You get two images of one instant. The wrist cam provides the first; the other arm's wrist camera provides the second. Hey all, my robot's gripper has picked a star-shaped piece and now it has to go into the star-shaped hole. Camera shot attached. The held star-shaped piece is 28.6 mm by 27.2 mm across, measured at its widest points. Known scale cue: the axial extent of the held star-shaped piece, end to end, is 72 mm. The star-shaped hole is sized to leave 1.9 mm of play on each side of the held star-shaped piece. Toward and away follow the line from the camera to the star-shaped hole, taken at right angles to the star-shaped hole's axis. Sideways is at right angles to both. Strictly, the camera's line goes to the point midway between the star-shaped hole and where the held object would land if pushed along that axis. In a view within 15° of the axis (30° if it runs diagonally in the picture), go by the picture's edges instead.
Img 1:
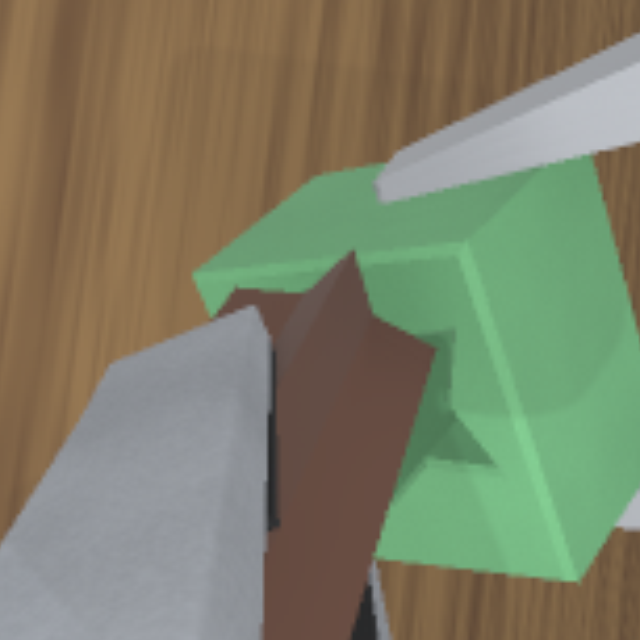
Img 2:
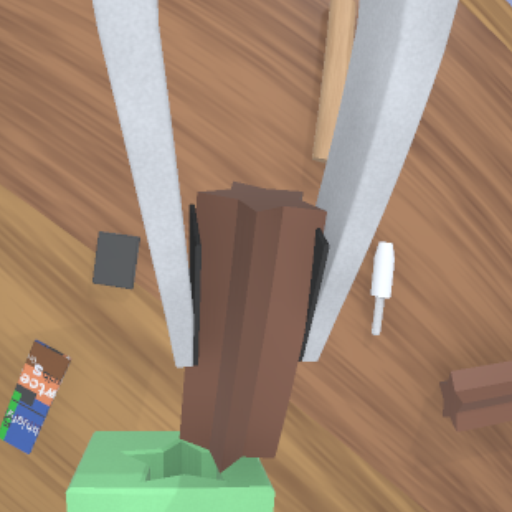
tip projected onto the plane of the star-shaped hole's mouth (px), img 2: (228, 458)
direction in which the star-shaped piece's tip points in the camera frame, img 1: [0.27, -0.49, 0.82]
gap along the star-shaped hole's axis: 6.5 mm
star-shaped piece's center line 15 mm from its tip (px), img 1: (302, 396)
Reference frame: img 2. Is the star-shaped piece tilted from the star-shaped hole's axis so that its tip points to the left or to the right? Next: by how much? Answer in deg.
4.6 deg left
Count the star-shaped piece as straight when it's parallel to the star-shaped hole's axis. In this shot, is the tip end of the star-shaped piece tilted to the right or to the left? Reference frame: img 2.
It's tilted to the left.
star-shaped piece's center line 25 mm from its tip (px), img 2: (240, 369)
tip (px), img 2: (229, 438)
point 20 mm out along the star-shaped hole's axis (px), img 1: (308, 485)
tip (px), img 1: (326, 347)
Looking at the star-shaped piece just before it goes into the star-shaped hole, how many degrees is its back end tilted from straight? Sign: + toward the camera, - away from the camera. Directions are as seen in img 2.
+22.9°
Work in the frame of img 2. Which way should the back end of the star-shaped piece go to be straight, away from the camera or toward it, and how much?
Away from the camera, 22.9 degrees.
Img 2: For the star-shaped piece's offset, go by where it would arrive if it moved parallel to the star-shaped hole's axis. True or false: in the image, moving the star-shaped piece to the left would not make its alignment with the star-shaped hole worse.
True
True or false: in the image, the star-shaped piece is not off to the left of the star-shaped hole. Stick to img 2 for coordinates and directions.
True
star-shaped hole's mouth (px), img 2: (183, 459)
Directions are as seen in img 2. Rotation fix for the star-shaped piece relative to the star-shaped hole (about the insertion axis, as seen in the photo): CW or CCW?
CW
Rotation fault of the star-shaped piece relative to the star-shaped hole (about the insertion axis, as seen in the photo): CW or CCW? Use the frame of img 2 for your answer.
CCW
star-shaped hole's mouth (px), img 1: (382, 405)
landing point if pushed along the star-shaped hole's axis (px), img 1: (351, 323)
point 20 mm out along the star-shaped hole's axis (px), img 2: (183, 395)
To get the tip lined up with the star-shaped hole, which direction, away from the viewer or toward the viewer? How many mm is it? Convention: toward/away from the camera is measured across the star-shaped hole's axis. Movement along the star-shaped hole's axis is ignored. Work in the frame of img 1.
7.7 mm away
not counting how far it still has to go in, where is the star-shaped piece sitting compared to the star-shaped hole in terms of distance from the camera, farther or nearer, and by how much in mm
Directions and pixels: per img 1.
nearer, 7.7 mm
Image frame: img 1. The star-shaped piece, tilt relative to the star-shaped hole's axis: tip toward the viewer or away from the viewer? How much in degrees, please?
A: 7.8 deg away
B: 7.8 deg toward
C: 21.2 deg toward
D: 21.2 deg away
D
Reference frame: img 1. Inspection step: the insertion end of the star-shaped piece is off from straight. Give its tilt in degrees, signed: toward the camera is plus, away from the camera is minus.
-21.2°
